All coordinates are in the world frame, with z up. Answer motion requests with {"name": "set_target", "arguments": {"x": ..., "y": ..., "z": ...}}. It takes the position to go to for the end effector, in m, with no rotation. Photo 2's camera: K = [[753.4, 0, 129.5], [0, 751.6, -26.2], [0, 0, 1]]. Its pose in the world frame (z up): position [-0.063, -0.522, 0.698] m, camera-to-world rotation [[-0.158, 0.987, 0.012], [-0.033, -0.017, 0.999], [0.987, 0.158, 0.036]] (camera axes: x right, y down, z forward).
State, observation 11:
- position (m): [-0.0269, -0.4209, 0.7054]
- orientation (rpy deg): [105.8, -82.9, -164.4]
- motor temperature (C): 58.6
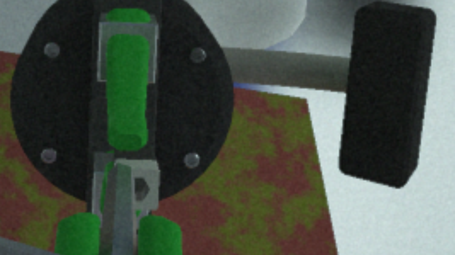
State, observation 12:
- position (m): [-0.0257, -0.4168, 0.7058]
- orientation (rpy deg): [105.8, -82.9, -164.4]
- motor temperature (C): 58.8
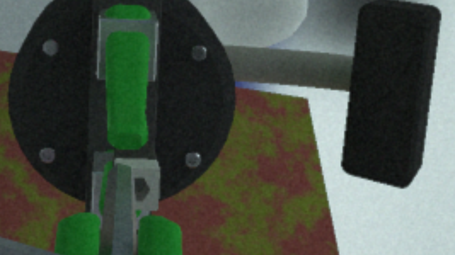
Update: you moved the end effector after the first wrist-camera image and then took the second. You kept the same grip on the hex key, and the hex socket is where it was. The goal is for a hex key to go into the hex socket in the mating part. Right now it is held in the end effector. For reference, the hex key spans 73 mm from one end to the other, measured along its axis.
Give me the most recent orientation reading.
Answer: [105.8, -82.9, -164.4]

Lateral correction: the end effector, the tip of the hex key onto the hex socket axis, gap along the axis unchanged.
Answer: {"name": "set_target", "arguments": {"x": -0.0222, "y": -0.4168, "z": 0.7098}}
